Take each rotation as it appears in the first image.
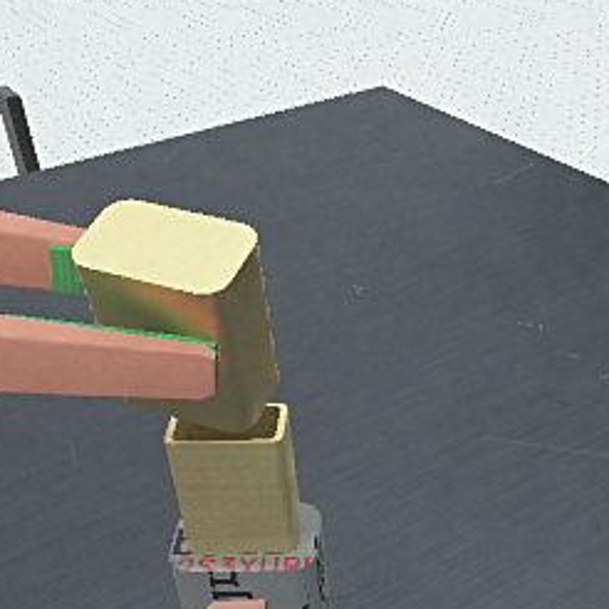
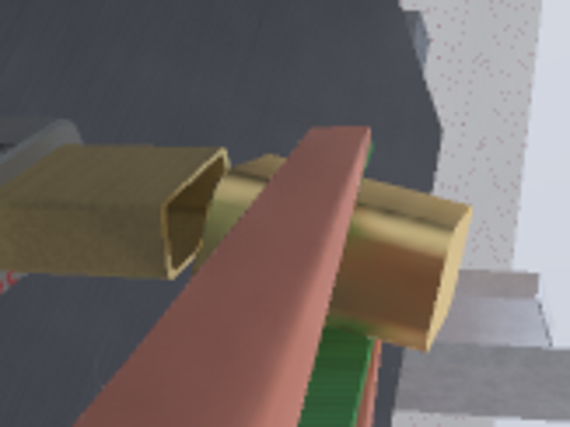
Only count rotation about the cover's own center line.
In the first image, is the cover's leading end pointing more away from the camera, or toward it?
away
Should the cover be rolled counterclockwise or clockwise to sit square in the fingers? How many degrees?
18 degrees counterclockwise
